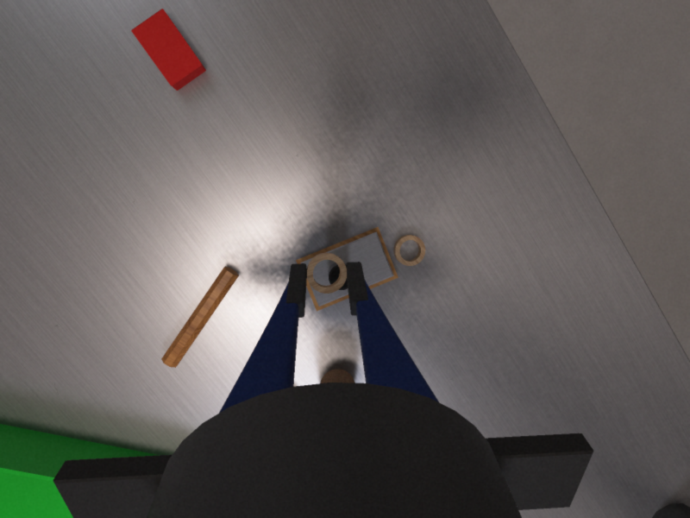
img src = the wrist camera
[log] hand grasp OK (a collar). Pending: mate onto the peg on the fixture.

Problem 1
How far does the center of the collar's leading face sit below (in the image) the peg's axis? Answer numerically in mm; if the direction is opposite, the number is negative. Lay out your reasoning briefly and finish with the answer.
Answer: Leading end at (326, 272), peg at (341, 277)
Gap along the axis ≈ 4.2 mm
Pushed straight on, it lands at (326, 271)
Its miss has a component of 5.9 px toward the top of the picture
Scale that way ≈ 1.88 px/mm
Offset = 5.9 / 1.88 = 3.1 mm
So: -3.1
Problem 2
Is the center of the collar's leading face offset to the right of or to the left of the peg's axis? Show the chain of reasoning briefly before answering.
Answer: Leading end at (326, 272), peg at (341, 277)
Gap along the axis ≈ 4.2 mm
Pushed straight on, it lands at (326, 271)
Its miss has a component of 15.5 px left
Scale that way ≈ 1.88 px/mm
Offset = 15.5 / 1.88 = 8.2 mm
So: Left
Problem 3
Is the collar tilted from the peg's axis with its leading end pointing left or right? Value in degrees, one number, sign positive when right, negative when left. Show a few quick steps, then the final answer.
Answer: Leading end at (326, 272)
10 mm back along its center line: (327, 275)
If it were straight, that would be at (326, 273)
The difference has a component of 1.9 px right
At about 2.02 px/mm, that's 1.9 / 2.02 = 0.9 mm
Its rear end leans asin(0.9 / 10) = 5° that way, so its leading end points left
So: -5
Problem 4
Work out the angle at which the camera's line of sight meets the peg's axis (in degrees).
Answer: 5°
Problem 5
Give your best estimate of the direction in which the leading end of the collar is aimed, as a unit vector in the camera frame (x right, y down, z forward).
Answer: [-0.14, -0.12, 0.98]
